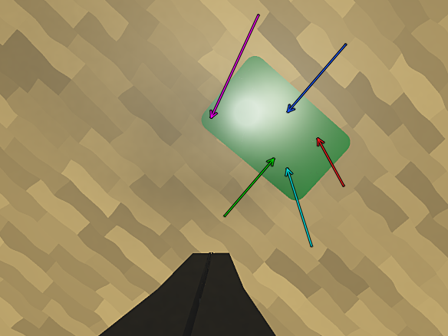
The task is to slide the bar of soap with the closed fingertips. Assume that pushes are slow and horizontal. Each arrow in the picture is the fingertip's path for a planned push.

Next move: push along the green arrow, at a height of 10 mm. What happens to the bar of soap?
It slides, and turns counterclockwise by about 20° (seen from above).
